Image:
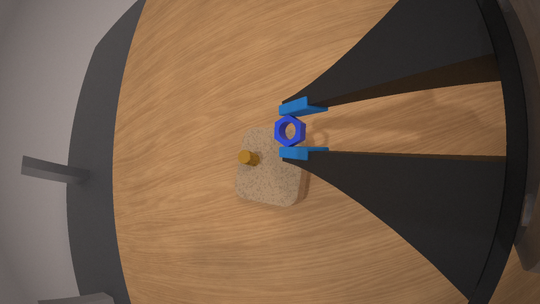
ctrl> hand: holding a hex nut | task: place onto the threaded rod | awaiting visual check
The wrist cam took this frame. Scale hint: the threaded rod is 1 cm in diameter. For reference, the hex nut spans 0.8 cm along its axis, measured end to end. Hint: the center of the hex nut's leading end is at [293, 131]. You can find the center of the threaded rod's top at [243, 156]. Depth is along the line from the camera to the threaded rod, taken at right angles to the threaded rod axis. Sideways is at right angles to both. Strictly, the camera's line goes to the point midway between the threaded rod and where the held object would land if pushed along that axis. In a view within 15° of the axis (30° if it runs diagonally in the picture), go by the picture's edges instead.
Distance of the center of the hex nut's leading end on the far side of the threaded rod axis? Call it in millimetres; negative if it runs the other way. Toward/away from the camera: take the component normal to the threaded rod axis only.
-26
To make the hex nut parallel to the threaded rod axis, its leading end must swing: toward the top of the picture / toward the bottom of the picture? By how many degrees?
Down, 15 degrees
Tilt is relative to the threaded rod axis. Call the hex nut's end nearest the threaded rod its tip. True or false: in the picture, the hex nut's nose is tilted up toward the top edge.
True
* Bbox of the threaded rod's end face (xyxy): [237, 149, 249, 163]
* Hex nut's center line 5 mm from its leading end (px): [289, 131]
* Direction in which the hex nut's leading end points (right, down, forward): [0.52, -0.01, 0.85]
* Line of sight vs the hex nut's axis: 24 degrees
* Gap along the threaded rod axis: 8 mm
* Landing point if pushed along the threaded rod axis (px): [296, 135]
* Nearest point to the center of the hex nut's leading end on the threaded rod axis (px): [237, 154]
